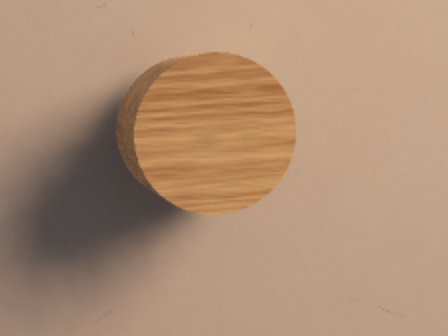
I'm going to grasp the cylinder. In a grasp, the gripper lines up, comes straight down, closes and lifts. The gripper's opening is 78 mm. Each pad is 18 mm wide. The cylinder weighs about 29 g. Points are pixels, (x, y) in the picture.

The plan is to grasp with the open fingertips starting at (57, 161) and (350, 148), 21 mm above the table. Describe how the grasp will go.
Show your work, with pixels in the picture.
Way in: clear.
The fingers overlap it by 16 mm from their tips.
Width at the pads: 40 mm
Once gripped, the pads press on it head-on.
Weight: about 29 g
Center of mass: (200, 131), 6 mm horizontally from the middle of where it's gripped
The pads can hold that.
Answer: It's held firmly, and lifts cleanly.
